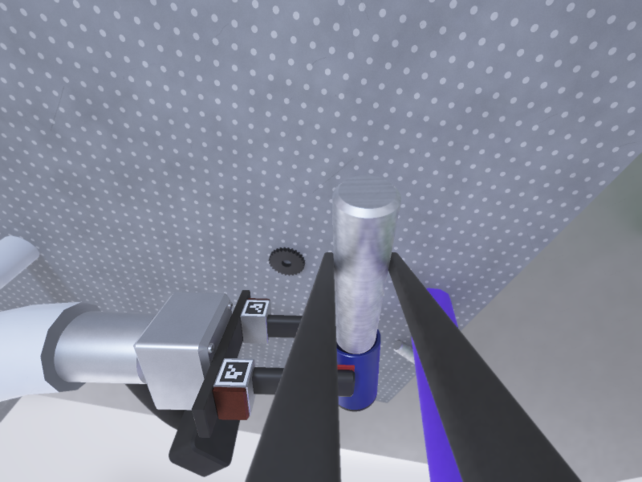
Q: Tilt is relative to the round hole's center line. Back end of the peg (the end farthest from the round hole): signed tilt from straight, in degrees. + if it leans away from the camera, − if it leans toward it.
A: -17°

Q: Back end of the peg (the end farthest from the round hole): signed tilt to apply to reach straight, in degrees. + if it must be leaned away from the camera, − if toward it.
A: 17°

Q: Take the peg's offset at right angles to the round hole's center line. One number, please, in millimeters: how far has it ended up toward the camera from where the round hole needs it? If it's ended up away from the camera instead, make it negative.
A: +5 mm

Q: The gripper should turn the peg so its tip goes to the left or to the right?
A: So the tip goes to the right.
